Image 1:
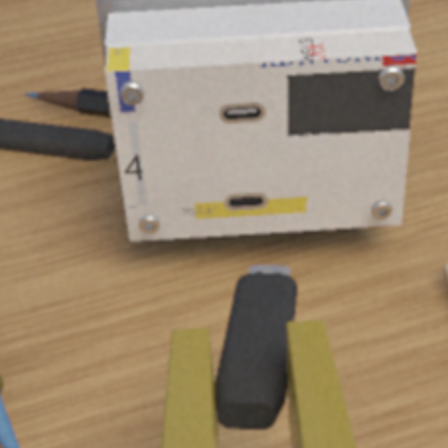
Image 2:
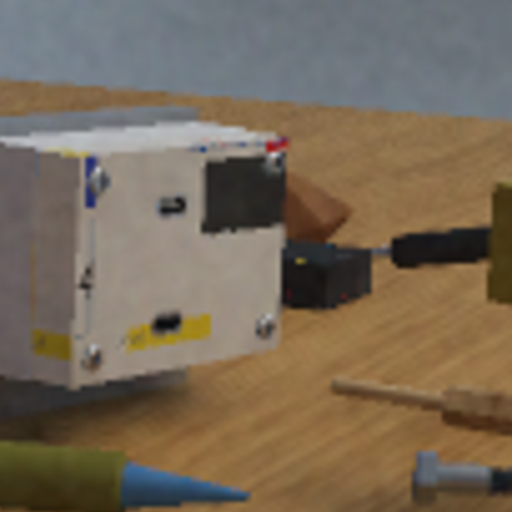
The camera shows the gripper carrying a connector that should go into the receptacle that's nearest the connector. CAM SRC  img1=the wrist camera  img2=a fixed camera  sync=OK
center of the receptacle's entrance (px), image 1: [242, 113]
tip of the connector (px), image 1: [269, 270]
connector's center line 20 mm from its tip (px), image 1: [261, 323]
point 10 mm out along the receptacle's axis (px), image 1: [244, 136]
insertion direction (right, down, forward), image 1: [-0.05, -0.69, 0.72]
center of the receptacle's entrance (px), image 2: [172, 206]
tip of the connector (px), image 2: [383, 253]
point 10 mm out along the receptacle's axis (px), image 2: [208, 212]
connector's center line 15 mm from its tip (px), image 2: [438, 248]
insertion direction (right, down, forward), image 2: [-0.76, -0.14, 0.64]
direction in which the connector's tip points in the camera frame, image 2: [-0.65, 0.05, 0.76]
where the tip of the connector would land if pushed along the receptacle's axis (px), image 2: [178, 219]
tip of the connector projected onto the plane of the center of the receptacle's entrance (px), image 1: [253, 123]
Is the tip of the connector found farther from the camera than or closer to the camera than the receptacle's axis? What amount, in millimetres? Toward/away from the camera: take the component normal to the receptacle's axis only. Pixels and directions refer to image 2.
3.0 mm farther
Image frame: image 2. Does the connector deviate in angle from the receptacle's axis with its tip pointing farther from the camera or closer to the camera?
farther
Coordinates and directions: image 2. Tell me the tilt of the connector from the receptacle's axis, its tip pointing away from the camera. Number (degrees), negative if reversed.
+10
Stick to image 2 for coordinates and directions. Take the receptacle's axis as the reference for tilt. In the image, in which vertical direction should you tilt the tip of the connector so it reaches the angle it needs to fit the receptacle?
Up
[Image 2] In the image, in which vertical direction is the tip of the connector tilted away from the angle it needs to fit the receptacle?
Down
